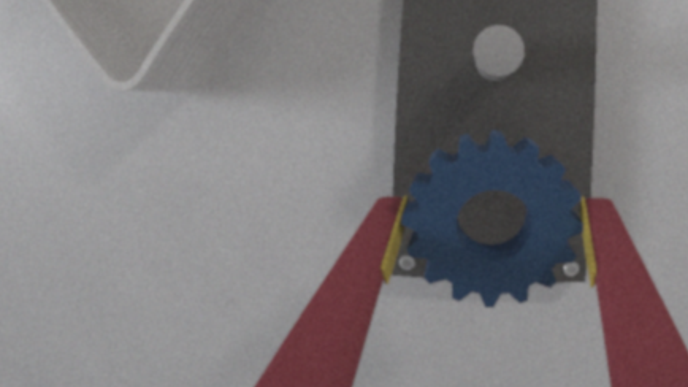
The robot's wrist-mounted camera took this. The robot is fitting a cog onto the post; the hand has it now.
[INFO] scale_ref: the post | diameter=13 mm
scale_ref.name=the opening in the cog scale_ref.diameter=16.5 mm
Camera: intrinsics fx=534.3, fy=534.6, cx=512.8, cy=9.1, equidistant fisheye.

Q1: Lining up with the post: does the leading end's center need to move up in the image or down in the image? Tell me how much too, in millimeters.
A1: up, 40 mm

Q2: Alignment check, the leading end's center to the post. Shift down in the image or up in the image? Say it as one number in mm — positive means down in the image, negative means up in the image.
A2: -40

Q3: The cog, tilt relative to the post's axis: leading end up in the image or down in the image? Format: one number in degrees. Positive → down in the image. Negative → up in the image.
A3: -3

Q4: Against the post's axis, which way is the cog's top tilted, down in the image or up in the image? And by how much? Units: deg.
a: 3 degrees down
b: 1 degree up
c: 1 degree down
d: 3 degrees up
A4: a
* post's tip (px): x=498, y=50
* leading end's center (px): x=491, y=212
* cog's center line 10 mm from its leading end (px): x=493, y=223
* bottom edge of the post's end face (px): x=498, y=75
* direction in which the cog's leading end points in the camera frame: [-0.09, 0.11, 0.99]
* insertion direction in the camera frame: [-0.05, 0.16, 0.98]
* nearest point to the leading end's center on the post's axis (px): x=499, y=47
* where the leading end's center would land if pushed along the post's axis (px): x=491, y=205
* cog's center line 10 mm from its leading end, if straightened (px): x=492, y=221
